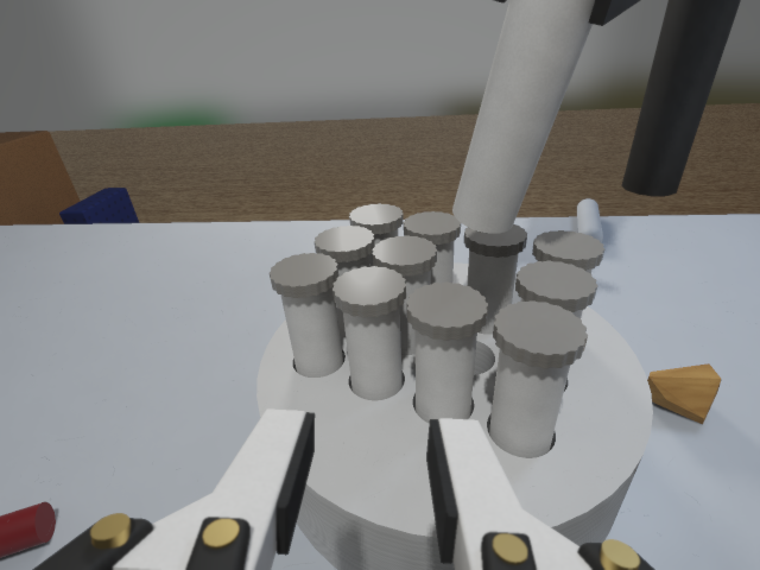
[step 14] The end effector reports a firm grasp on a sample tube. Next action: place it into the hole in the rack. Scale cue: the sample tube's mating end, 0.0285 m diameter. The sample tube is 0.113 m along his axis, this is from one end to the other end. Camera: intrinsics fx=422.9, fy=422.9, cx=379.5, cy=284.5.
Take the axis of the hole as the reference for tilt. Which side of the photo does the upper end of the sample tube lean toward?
The right.

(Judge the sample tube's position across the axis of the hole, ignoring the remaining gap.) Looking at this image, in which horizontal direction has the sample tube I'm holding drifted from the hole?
To the right.

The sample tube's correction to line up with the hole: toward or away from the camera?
Away

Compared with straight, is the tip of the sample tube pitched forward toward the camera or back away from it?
The tip is pitched back away from the camera.
